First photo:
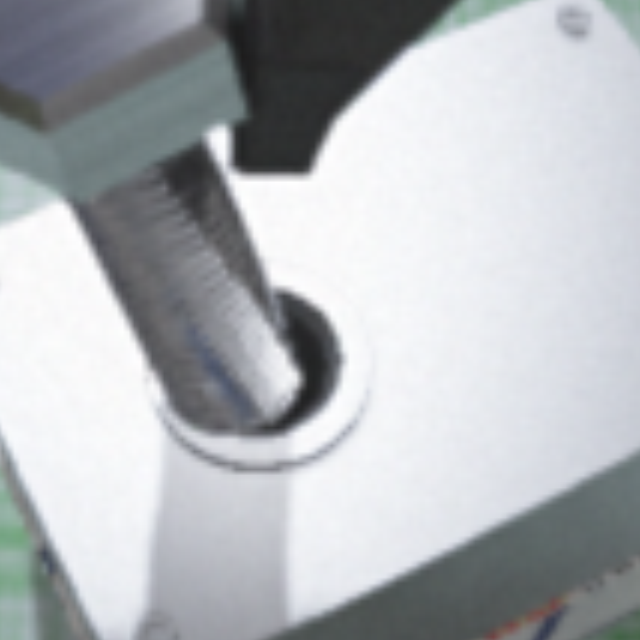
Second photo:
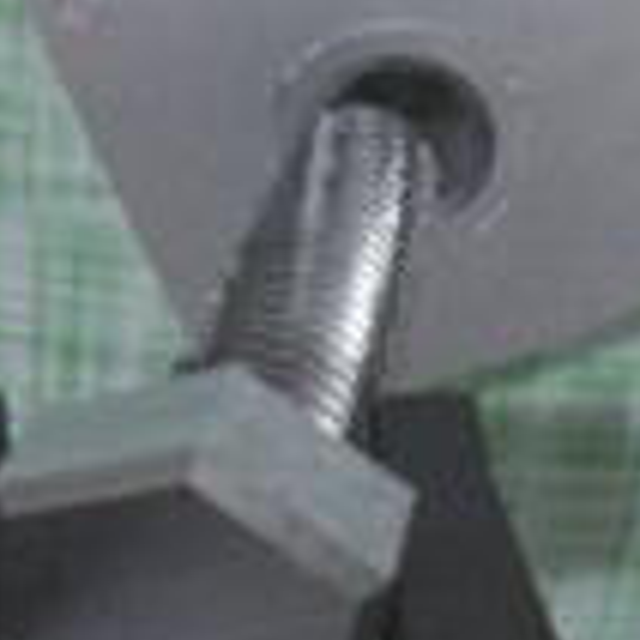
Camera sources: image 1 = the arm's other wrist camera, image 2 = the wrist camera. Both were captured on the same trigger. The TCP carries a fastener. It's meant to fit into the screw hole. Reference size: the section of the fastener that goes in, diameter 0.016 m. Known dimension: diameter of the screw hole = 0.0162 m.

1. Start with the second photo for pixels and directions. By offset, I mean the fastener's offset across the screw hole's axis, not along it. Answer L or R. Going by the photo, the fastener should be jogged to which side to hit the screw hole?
R
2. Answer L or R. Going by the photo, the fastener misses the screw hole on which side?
L
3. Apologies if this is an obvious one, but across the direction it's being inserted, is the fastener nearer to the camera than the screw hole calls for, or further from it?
further
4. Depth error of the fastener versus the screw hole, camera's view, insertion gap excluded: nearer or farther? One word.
farther
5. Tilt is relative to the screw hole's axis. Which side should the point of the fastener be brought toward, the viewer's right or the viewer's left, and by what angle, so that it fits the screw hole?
The viewer's left, 8.0°
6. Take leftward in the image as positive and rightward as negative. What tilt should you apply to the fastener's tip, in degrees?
8.0°
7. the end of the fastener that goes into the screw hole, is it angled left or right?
right
